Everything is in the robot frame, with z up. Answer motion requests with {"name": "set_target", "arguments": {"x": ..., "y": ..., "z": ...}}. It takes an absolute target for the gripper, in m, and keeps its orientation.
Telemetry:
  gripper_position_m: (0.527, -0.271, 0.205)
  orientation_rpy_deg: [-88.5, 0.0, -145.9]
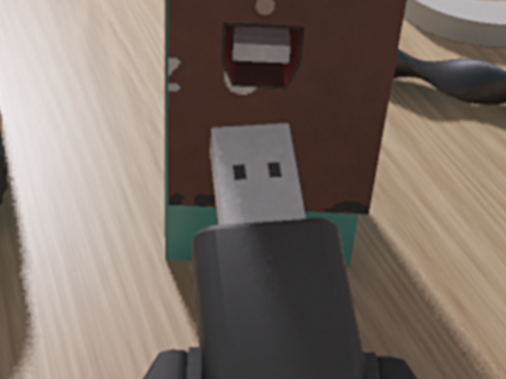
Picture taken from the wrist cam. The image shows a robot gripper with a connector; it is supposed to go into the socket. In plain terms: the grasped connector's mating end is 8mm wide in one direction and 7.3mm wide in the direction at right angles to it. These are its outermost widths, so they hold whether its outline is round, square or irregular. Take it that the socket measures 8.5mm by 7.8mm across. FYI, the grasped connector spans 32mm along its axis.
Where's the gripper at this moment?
(0.527, -0.271, 0.205)
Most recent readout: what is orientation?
[-88.5, 0.0, -145.9]
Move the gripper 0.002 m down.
{"name": "set_target", "arguments": {"x": 0.527, "y": -0.271, "z": 0.203}}
